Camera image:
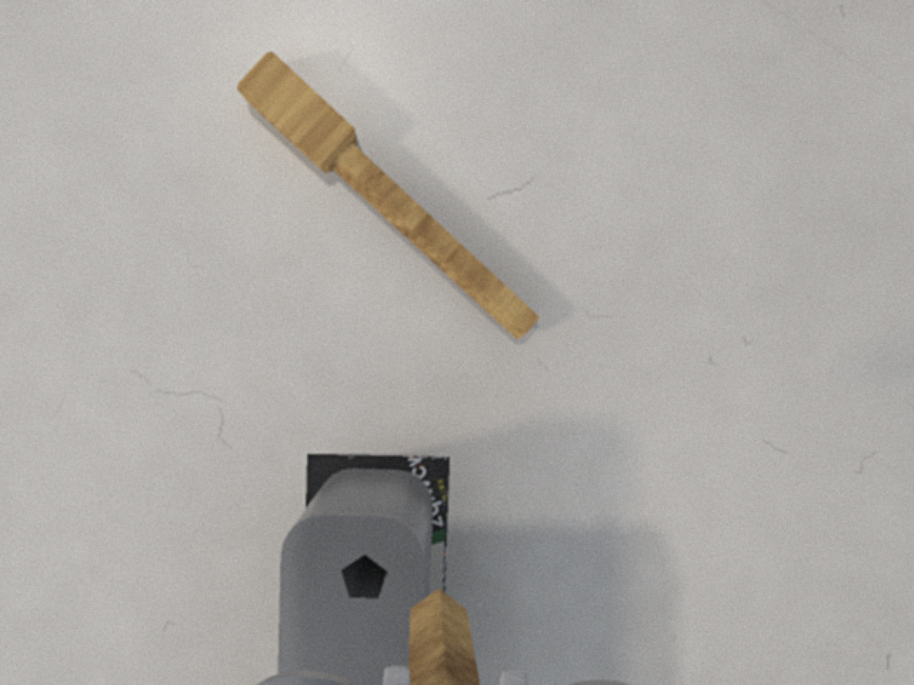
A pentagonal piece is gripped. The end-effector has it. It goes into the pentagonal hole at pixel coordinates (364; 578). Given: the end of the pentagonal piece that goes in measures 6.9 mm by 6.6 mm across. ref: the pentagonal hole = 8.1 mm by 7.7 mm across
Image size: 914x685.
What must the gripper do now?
Swing the pentagonal piece's back end 2° left and 4° to the far side, pivoting on its leading end. Shift the pentagonal piece 12 mm left and 12 mm to the far side. Then push it straight in.
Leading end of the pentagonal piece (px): x=438, y=617
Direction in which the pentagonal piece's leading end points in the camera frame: [-0.05, 0.00, 1.00]
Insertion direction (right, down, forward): [0.01, -0.06, 1.00]
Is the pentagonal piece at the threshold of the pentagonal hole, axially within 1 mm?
No
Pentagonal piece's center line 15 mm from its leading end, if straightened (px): x=433, y=675
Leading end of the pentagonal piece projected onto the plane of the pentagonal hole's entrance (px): x=446, y=526
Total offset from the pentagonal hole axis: 17 mm
